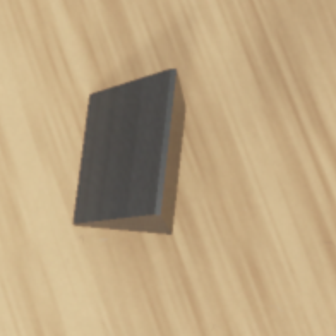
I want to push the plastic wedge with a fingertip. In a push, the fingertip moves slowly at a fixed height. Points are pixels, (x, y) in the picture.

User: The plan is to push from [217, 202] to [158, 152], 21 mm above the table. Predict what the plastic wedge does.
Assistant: It slides along with almost no turn.
